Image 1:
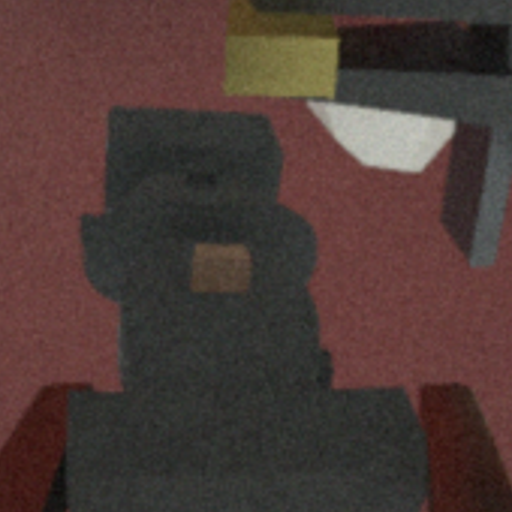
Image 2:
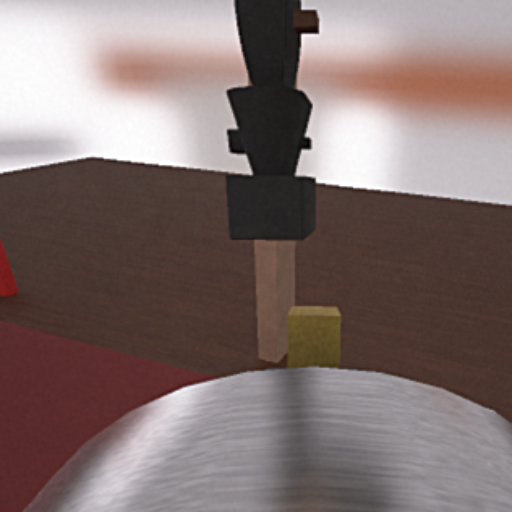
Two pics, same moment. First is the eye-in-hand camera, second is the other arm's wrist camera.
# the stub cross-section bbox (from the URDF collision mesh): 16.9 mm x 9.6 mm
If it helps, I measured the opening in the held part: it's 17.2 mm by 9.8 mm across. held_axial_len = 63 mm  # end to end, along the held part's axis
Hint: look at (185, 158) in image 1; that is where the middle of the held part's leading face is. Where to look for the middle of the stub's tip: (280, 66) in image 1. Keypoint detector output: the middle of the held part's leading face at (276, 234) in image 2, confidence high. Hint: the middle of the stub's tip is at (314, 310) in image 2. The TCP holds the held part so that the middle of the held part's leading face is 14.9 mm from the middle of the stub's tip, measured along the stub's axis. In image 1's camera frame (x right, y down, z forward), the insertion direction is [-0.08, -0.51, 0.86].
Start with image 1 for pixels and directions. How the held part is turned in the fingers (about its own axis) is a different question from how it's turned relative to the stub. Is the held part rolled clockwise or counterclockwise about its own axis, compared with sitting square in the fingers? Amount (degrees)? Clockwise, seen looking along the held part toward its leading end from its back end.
Clockwise, 11°
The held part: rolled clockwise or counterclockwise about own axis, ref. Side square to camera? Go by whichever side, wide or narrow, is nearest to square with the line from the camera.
Clockwise
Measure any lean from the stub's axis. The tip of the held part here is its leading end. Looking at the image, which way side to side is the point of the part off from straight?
Left
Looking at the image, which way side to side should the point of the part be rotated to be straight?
Right
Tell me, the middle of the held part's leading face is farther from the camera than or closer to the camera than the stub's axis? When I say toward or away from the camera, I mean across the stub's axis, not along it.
Farther
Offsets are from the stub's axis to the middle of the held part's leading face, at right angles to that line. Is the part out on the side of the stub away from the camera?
Yes
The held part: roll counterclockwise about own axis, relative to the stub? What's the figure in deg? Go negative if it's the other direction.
-6
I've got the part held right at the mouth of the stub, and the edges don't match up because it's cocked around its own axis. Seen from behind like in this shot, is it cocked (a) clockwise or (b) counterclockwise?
a
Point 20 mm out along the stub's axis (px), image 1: (285, 120)
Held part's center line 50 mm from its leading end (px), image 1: (229, 407)
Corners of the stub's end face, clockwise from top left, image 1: (225, 35), (338, 39), (334, 97), (224, 94)
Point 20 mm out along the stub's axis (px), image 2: (314, 202)
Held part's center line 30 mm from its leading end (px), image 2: (272, 71)
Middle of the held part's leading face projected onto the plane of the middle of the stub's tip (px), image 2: (277, 304)
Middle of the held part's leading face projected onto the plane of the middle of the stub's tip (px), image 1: (192, 115)
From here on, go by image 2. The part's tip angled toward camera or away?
away
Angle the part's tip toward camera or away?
toward
